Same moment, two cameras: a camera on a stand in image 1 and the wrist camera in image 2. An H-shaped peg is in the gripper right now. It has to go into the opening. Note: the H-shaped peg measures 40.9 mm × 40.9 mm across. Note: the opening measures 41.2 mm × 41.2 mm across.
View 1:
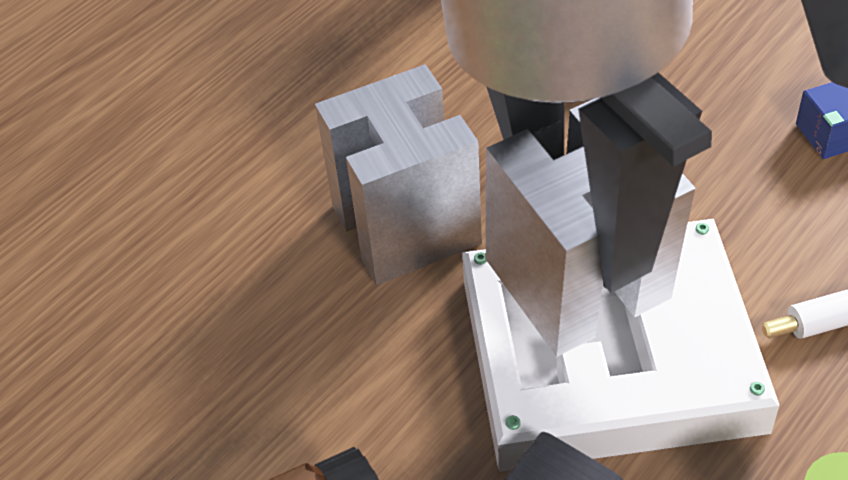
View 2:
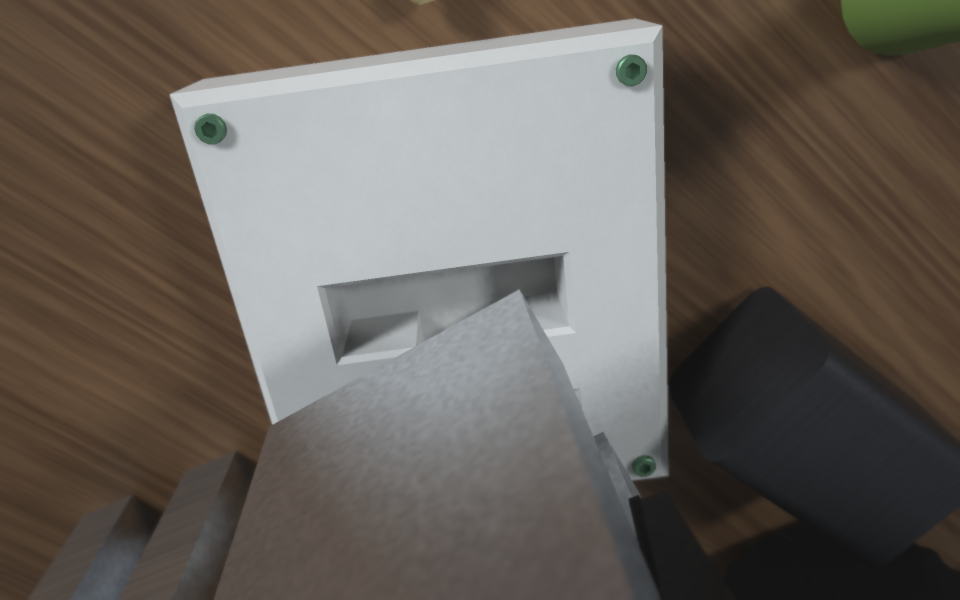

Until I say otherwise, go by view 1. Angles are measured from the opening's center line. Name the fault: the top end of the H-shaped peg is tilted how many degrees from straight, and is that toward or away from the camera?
2.5 degrees toward the camera
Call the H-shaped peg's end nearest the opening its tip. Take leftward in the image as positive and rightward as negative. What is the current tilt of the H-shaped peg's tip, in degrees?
1.7°
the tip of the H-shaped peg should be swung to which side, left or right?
right
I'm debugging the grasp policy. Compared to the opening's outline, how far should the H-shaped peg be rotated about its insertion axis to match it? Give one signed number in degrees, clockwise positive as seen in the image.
21.8°
